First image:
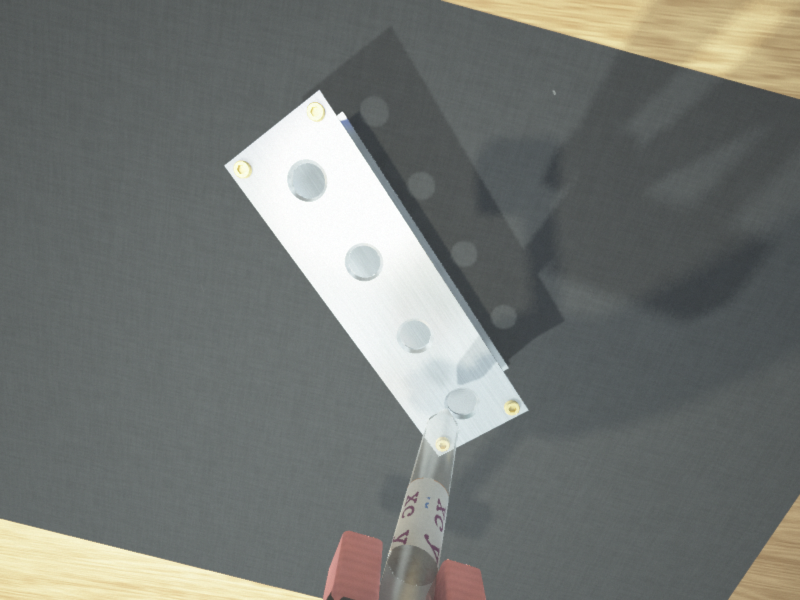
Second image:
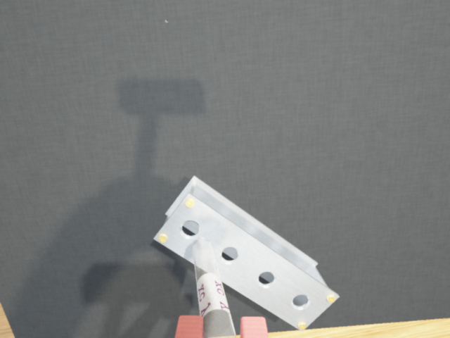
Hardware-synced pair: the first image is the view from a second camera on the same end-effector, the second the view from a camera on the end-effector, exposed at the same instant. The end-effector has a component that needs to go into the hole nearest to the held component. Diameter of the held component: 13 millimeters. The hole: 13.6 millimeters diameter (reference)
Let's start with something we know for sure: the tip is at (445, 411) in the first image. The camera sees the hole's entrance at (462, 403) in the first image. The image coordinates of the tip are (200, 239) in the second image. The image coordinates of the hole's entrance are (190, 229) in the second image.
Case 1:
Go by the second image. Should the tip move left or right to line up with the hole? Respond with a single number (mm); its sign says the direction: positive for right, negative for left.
-9
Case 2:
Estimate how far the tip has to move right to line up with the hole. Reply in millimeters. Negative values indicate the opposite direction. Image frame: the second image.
-9
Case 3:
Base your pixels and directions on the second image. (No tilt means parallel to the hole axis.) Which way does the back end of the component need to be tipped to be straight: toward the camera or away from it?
The back end needs to be tipped away from the camera.
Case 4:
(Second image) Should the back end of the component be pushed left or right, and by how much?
Left, 8°
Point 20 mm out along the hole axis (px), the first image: (466, 430)
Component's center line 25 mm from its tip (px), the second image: (204, 259)
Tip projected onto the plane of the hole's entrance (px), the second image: (201, 230)
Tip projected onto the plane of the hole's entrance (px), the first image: (444, 396)
